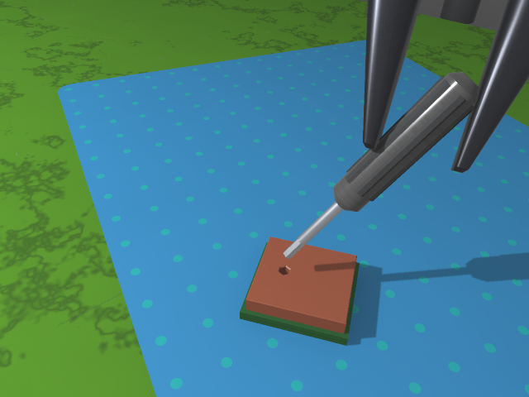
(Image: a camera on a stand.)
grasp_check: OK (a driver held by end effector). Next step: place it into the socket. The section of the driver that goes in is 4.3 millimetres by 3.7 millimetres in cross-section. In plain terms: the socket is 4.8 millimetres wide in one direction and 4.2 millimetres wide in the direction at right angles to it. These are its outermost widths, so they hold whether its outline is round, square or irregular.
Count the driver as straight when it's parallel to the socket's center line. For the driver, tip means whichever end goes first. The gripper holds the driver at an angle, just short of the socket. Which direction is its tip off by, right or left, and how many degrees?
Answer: Left, 33.6 degrees
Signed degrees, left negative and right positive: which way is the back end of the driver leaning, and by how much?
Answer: +33.6°
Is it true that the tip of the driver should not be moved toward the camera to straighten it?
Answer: Yes
